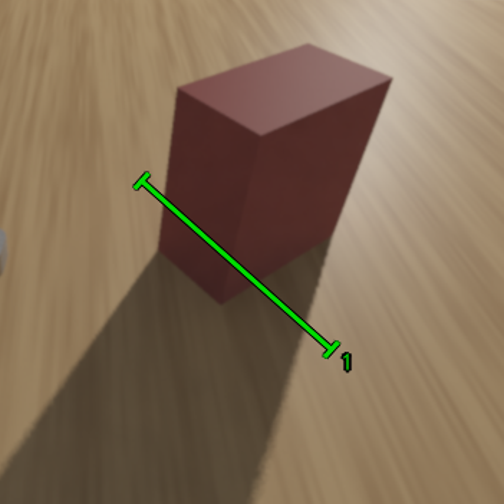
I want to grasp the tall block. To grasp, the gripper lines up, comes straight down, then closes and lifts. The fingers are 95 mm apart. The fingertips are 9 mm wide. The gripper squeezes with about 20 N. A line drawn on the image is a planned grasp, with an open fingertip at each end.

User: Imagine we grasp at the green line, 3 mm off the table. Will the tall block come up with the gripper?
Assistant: Yes
